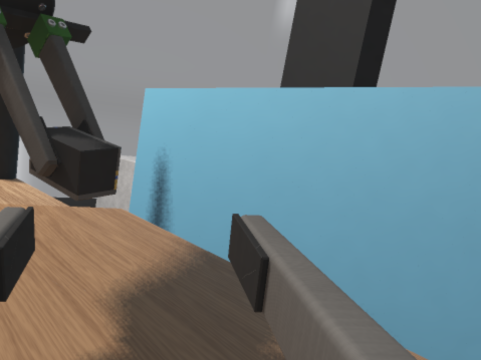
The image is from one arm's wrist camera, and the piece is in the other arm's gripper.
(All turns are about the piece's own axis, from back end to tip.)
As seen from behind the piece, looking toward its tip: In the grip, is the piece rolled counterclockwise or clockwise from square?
clockwise
